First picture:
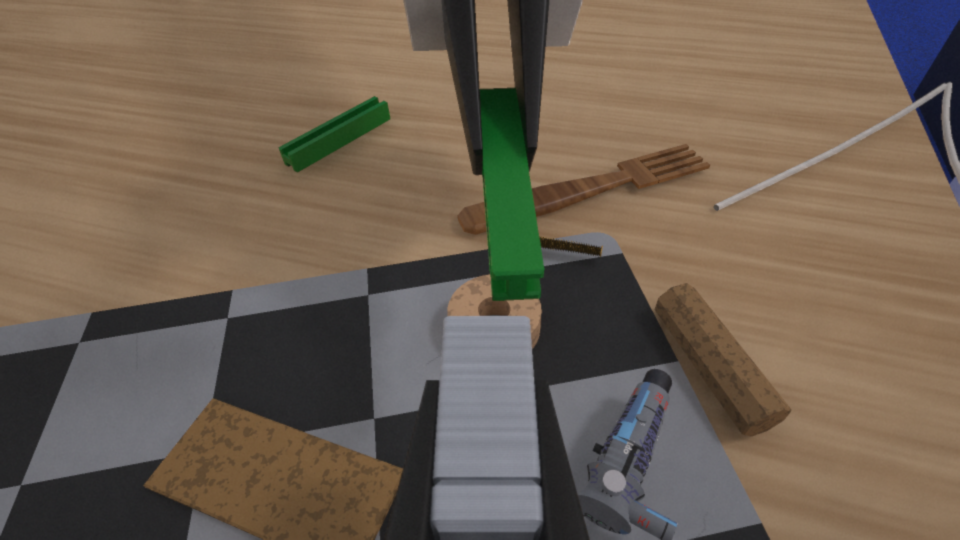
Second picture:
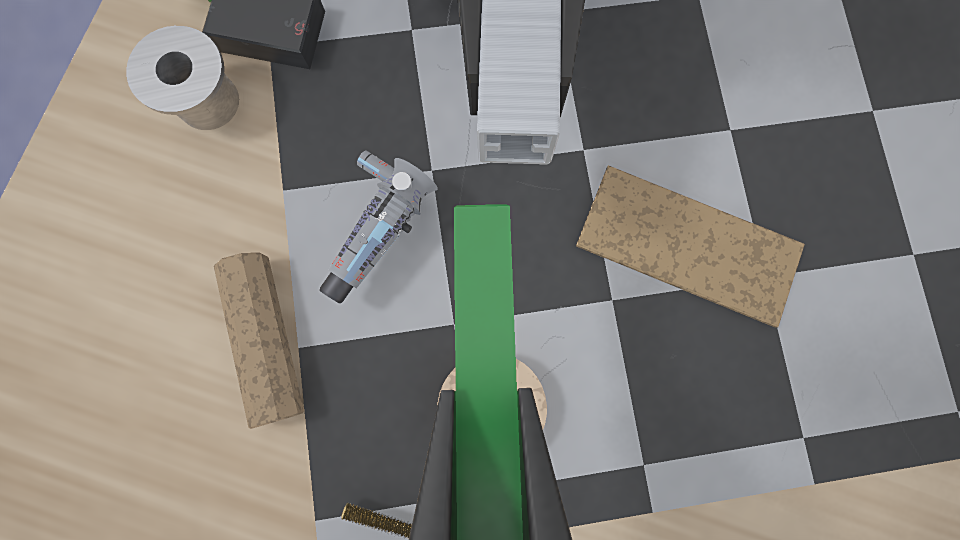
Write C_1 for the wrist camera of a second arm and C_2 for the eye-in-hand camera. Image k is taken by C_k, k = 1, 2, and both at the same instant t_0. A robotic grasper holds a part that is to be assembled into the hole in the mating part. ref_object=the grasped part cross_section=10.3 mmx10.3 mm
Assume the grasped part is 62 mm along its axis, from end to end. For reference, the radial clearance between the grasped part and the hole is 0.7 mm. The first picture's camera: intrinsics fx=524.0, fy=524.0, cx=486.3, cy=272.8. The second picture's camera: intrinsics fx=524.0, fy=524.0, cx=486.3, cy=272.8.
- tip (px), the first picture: (517, 287)
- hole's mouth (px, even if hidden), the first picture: (486, 339)
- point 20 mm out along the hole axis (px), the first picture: (486, 260)
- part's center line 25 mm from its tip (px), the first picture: (507, 199)
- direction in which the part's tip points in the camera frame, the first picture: [0.06, 0.80, -0.59]
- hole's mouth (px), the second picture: (516, 149)
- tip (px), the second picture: (481, 213)
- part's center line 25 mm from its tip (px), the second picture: (485, 342)
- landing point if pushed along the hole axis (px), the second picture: (484, 150)
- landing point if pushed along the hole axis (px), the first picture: (520, 341)

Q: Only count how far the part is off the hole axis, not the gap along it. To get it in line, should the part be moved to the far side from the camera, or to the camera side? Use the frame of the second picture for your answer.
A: To the camera side, 0.7 mm.

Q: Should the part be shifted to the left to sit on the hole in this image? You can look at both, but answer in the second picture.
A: No

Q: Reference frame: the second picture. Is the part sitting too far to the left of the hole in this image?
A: Yes

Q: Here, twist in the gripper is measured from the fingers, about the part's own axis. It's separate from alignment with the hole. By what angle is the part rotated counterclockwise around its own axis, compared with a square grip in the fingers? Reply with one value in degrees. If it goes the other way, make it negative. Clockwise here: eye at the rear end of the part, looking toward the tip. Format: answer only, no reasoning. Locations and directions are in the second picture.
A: 0

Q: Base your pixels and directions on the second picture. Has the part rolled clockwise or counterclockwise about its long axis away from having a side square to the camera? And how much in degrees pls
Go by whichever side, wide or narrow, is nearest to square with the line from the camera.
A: 0°

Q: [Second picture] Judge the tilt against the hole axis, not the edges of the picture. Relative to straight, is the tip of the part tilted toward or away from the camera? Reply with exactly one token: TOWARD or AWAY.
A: AWAY

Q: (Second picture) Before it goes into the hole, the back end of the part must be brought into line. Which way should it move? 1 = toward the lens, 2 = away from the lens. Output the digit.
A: 2
